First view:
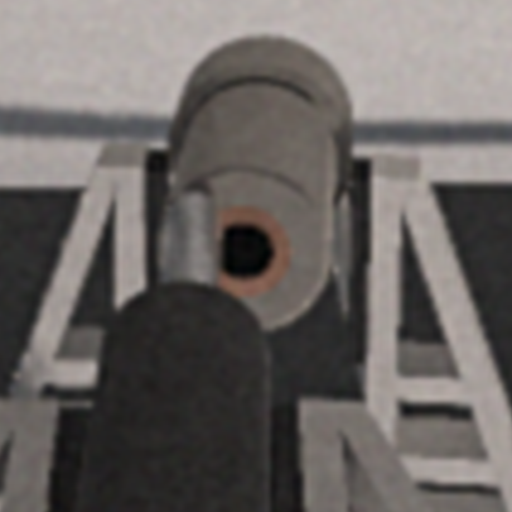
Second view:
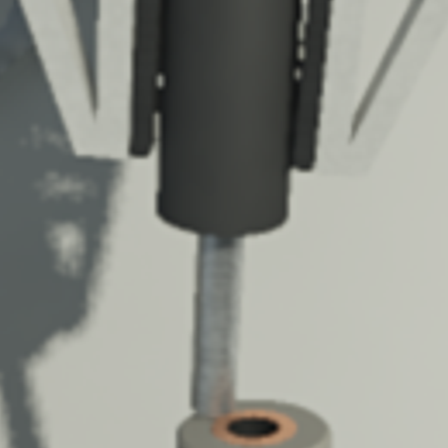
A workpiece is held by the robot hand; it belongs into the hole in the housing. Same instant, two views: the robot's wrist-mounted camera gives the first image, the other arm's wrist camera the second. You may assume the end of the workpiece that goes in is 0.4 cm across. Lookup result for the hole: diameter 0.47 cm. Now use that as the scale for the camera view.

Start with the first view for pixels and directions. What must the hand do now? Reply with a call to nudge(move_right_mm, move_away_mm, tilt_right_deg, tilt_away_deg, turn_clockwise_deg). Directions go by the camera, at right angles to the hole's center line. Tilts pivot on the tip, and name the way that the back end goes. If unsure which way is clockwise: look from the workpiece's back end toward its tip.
nudge(4.1, 2.2, -5, -6, 0)
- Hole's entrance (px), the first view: [243, 251]
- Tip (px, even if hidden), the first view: [194, 213]
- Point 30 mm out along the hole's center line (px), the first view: [206, 475]
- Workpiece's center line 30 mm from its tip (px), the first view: [175, 480]
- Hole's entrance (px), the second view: [253, 427]
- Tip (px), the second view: [212, 410]
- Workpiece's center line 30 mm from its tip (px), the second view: [229, 68]
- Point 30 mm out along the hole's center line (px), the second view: [251, 68]
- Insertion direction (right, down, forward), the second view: [0.00, 0.98, 0.20]
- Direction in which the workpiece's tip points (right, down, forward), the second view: [-0.06, 0.95, 0.31]
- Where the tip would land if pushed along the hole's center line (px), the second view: [212, 413]
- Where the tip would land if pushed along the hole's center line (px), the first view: [195, 211]
